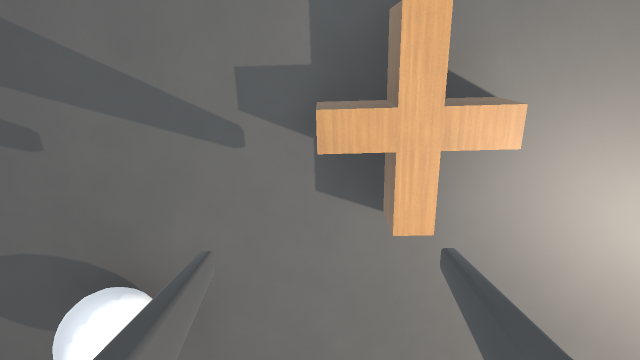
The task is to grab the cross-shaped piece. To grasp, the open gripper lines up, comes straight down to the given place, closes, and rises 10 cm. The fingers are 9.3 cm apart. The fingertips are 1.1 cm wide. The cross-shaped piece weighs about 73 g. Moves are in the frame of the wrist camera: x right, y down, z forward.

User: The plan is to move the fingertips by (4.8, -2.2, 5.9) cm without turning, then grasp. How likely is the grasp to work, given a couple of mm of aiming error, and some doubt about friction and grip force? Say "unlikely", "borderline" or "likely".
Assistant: likely

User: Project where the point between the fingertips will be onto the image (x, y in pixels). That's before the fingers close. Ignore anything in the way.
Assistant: (407, 198)

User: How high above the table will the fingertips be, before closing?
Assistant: 0.6 cm

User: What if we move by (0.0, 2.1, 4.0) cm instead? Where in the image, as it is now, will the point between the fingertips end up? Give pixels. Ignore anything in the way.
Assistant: (325, 282)

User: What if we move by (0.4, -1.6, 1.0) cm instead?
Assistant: (334, 217)
